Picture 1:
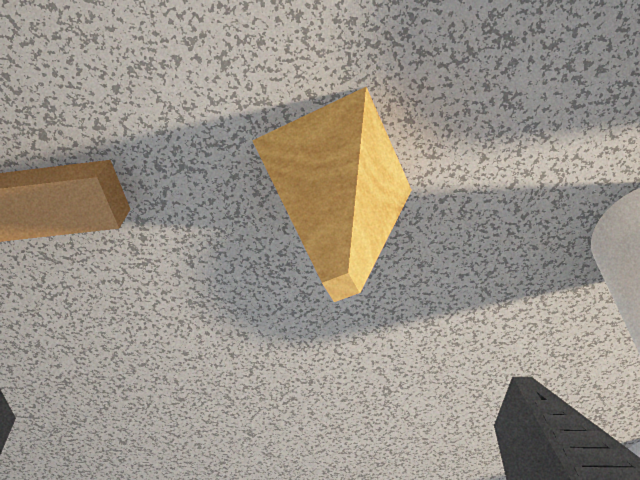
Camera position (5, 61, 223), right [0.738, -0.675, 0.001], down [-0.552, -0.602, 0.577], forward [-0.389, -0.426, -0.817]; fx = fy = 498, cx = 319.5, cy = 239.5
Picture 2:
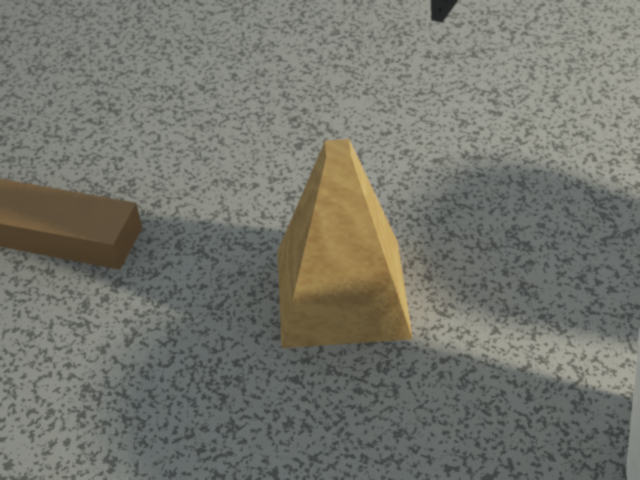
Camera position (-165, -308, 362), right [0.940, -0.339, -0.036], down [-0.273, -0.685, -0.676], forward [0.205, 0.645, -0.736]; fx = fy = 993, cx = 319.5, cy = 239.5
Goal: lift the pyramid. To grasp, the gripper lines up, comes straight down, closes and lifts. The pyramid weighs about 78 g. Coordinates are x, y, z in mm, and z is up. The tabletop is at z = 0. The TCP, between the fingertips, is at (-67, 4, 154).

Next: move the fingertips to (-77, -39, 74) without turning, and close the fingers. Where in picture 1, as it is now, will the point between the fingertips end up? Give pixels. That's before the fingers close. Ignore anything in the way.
(336, 291)

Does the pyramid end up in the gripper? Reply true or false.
false

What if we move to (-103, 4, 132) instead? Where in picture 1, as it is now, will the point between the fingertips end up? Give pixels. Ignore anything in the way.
(174, 388)

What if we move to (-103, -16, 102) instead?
(240, 344)
